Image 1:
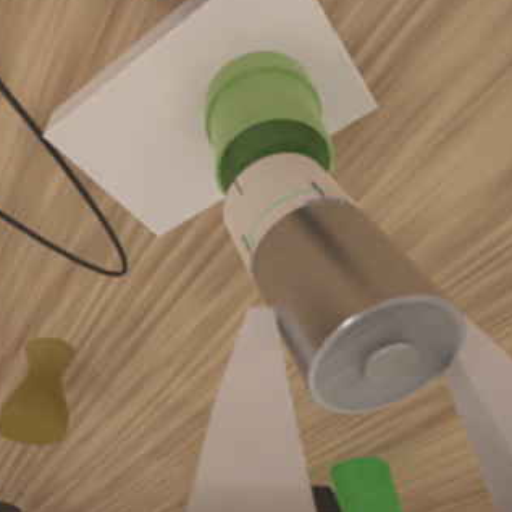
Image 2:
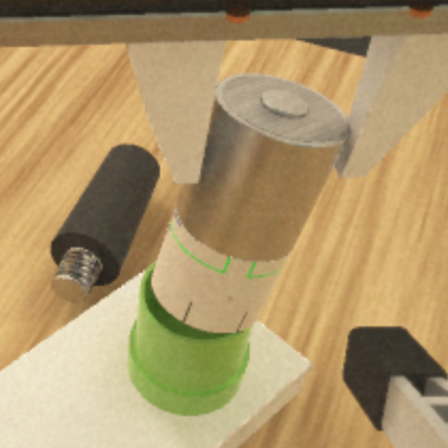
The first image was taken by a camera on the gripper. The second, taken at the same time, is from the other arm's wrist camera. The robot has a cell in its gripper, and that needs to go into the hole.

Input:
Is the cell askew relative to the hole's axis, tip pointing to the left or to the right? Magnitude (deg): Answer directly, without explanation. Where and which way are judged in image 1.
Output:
left, 13°

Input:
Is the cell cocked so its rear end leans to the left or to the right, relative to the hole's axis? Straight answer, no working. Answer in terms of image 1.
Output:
right

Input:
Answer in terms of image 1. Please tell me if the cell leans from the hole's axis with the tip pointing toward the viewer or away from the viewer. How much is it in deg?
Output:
away, 5°

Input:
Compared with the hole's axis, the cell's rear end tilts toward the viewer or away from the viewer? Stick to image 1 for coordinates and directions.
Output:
toward

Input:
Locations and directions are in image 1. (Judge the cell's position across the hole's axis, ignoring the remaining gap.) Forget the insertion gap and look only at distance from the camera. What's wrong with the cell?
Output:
Too far from the camera.

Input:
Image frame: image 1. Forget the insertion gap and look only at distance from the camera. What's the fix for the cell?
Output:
Move it toward the camera.

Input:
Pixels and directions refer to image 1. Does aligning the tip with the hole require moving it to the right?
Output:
yes

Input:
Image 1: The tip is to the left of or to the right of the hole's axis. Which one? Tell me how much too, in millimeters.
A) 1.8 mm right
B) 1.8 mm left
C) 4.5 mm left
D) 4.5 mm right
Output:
B
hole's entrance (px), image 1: (274,168)
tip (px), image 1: (276,202)
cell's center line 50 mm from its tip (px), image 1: (359,321)
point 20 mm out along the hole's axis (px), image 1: (284,210)
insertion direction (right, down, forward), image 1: [0.00, -0.66, 0.75]
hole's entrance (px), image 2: (199,293)
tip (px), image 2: (206,292)
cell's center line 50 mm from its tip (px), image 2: (267,146)
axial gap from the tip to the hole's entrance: 8.9 mm
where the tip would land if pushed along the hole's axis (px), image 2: (202,310)
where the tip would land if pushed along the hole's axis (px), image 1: (272,184)

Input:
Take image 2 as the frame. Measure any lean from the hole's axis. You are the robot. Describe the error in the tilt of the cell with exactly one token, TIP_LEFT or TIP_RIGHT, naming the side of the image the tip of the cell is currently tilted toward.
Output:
TIP_LEFT

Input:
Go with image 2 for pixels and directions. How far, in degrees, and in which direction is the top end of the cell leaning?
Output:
8° to the right

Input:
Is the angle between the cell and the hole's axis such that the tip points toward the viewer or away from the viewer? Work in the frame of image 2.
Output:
toward

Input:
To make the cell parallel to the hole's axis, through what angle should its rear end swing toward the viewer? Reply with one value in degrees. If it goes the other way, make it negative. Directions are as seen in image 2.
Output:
+11
